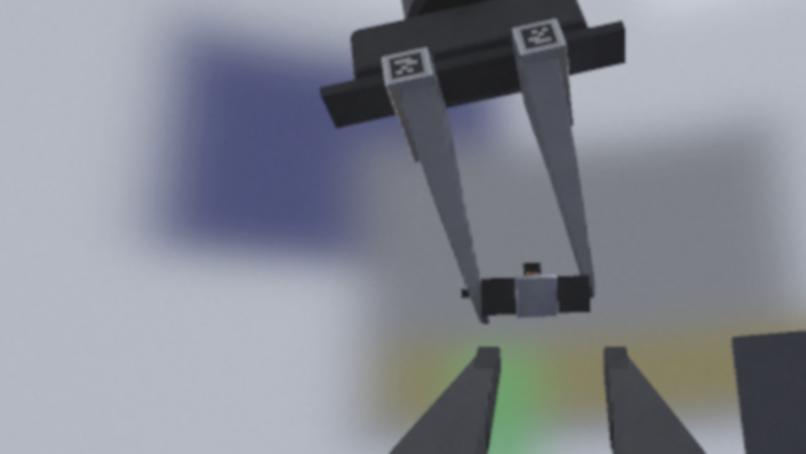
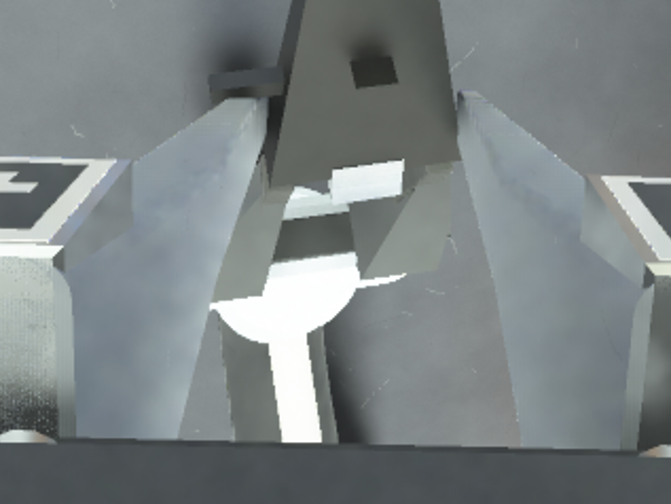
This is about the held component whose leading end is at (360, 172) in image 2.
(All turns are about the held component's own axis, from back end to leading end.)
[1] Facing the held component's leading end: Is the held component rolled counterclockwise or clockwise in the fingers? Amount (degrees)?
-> 12 degrees clockwise
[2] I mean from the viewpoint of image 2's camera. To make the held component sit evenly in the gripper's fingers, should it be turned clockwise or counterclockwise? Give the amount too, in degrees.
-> 12 degrees clockwise
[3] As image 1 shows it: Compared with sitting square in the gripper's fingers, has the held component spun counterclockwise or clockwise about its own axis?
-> clockwise
